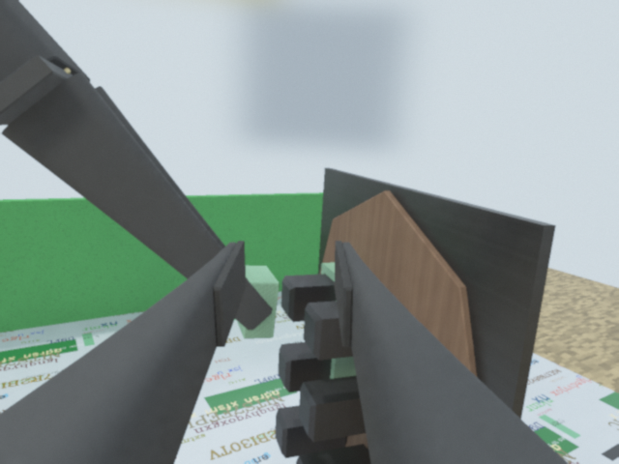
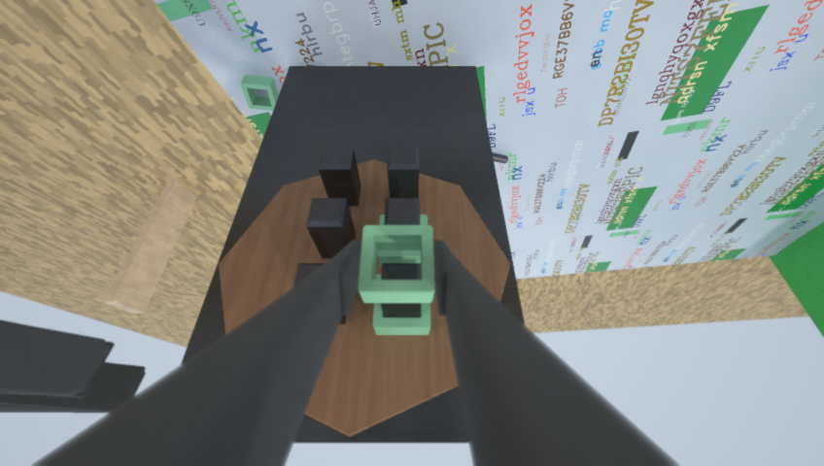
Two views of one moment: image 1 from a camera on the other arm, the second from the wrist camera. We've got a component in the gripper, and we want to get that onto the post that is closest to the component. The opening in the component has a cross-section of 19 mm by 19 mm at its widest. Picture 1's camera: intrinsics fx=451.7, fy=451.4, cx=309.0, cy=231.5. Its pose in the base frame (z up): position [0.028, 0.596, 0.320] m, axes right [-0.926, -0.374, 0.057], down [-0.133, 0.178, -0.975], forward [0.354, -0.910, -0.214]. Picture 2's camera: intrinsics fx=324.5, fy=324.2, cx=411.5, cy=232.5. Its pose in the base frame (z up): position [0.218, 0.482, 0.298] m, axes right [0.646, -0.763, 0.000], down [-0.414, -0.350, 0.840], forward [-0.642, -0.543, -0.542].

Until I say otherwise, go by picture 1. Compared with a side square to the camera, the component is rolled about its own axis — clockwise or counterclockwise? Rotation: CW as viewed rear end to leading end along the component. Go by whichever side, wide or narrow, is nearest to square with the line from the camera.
Clockwise

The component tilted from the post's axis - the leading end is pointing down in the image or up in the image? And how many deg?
3° down
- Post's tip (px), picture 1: (285, 298)
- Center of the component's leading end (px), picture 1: (269, 300)
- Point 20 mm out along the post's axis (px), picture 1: (245, 301)
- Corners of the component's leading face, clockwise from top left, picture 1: (266, 265), (279, 282), (273, 339), (261, 315)
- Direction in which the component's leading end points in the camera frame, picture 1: [0.94, 0.05, 0.32]
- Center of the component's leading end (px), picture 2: (398, 270)
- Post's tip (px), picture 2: (400, 279)
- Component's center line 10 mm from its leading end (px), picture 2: (397, 260)
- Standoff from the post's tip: 8.1 mm
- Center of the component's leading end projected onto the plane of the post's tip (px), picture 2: (399, 278)
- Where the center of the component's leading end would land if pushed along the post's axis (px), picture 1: (285, 299)
